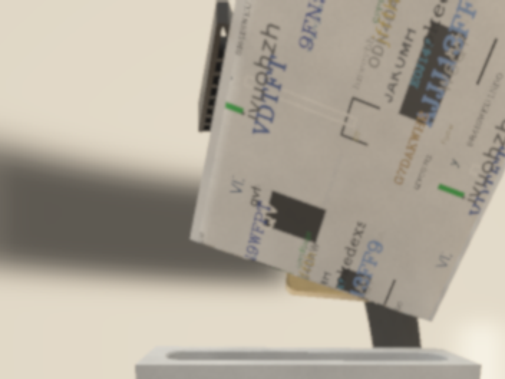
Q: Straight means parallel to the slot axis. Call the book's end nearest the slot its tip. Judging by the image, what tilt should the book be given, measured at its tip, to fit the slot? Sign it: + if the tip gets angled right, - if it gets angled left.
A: 16°
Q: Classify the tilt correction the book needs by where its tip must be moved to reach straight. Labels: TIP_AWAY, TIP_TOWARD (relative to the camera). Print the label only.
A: TIP_TOWARD
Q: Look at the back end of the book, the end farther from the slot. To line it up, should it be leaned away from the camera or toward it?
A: Away
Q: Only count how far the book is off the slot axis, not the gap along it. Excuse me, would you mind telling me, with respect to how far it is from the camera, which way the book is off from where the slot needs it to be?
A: Too far from the camera
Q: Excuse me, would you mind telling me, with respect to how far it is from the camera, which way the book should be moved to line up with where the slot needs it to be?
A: Nearer the camera
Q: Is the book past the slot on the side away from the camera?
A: Yes
